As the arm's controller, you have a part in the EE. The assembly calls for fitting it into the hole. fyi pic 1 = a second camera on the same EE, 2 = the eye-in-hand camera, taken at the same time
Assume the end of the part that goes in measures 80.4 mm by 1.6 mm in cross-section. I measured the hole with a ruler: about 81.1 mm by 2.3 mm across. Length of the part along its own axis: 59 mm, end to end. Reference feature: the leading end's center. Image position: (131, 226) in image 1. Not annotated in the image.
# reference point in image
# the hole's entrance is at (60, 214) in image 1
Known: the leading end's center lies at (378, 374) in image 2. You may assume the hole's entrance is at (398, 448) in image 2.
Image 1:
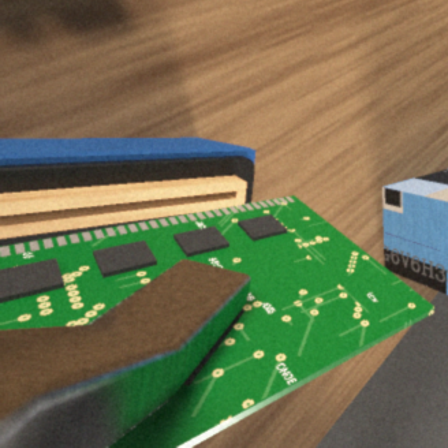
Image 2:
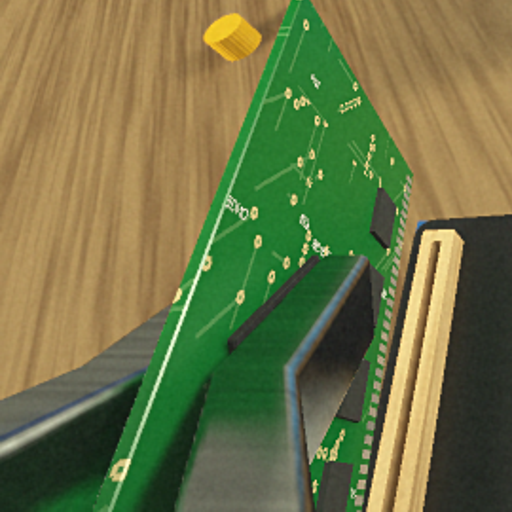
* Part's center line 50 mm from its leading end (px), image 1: (218, 373)
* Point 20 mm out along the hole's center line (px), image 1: (80, 246)
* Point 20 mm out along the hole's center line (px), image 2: (349, 436)
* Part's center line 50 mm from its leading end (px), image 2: (237, 295)
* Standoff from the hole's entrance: 14 mm
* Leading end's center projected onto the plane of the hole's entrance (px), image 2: (408, 388)
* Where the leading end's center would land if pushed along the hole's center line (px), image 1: (113, 207)

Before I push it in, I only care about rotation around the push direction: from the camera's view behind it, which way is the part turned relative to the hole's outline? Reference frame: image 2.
Counterclockwise

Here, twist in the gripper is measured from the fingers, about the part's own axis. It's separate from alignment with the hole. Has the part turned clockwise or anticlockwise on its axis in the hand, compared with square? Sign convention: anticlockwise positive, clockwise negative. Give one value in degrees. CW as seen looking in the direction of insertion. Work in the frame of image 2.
5

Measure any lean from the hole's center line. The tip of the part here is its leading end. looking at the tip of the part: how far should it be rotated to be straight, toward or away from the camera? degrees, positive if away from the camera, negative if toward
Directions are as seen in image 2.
-7°

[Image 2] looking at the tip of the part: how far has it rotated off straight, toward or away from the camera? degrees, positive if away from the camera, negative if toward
+7°

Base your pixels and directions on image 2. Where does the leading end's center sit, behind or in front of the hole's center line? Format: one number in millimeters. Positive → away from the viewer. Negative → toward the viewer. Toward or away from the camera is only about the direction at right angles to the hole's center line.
3

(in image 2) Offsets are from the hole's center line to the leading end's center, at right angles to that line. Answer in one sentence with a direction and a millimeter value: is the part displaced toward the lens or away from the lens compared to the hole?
It is displaced 3 mm away from the lens.
